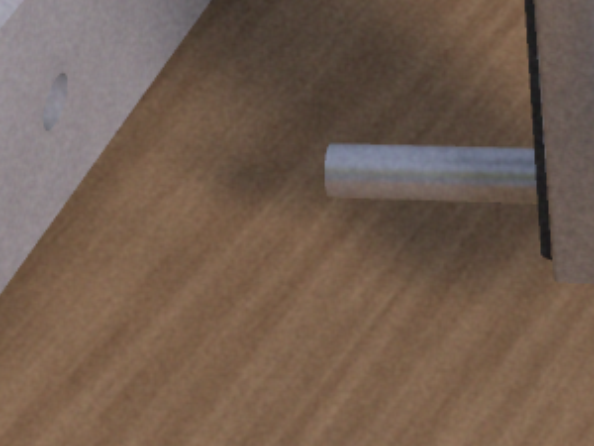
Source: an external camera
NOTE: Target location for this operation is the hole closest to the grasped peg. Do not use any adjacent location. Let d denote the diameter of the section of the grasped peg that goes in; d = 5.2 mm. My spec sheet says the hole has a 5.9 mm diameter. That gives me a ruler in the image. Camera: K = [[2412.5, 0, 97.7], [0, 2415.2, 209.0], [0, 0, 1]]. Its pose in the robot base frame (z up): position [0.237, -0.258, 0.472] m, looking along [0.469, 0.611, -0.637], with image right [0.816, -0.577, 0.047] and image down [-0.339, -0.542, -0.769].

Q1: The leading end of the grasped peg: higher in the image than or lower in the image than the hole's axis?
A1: higher
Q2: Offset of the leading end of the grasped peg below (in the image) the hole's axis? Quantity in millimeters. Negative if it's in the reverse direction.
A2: -1.3
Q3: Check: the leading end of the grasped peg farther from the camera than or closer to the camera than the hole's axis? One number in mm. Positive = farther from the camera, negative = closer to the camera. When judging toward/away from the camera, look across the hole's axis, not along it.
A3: 4.3
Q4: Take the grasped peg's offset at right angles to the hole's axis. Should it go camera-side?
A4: Yes.
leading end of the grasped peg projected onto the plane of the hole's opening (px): (72, 92)
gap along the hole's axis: 27.2 mm
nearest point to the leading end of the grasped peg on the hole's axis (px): (317, 181)
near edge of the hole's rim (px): (46, 99)
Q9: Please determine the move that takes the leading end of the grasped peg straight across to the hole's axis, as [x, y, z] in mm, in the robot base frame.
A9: [-3.5, -2.1, 1.7]
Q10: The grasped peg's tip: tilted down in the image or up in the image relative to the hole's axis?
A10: down
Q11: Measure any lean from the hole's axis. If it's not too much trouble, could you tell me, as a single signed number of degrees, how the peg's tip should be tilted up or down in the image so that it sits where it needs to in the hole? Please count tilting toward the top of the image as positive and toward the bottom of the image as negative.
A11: +15°
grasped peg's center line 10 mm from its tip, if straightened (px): (429, 200)
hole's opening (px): (55, 101)
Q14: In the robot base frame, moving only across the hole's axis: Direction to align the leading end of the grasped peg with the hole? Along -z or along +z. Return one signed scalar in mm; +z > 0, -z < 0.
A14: 1.7
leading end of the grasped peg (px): (330, 170)
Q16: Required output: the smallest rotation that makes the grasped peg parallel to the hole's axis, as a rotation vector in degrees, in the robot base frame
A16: [11, 6, -8]
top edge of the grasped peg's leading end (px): (331, 143)
